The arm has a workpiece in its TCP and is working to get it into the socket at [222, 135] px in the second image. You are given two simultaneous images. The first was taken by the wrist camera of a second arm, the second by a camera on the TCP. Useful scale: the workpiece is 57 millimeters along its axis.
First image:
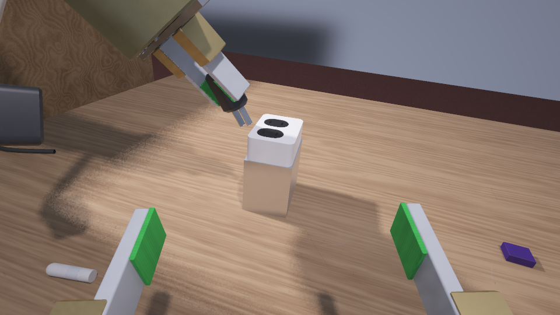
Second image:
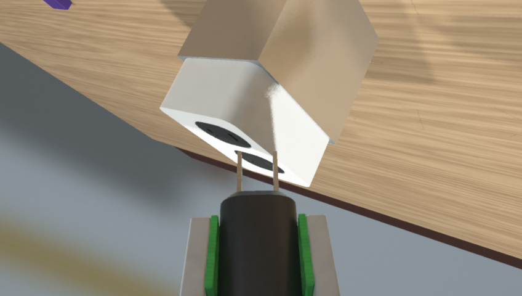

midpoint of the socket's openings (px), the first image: (270, 132)
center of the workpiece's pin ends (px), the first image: (246, 125)
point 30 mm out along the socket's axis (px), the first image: (272, 103)
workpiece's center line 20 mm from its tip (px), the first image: (236, 106)
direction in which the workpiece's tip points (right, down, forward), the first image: [0.44, 0.82, 0.36]
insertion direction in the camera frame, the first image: [-0.09, 0.87, 0.48]
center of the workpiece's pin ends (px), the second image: (257, 155)
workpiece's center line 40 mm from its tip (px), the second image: (259, 264)
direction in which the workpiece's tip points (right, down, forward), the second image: [-0.02, -0.84, 0.54]
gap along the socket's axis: 5 mm
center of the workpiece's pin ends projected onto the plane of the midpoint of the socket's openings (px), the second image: (262, 142)
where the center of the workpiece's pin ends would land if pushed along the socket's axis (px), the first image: (246, 129)
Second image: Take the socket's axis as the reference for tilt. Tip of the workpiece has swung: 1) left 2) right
1
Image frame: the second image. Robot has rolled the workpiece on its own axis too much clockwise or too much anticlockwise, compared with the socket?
clockwise
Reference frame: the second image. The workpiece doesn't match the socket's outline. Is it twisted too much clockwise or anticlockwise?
clockwise
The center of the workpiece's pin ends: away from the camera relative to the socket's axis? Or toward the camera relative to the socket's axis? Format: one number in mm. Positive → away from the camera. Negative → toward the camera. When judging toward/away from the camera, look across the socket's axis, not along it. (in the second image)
-18
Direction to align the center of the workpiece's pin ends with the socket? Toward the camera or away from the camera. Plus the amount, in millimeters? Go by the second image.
away, 18 mm
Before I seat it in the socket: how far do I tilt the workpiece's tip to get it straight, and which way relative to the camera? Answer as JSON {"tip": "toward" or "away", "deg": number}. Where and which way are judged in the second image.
{"tip": "toward", "deg": 24}
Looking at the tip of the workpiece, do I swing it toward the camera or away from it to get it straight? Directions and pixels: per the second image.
Toward
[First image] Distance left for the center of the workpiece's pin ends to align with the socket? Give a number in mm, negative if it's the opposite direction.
-23
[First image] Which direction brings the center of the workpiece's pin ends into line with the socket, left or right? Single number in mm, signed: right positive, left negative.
+23
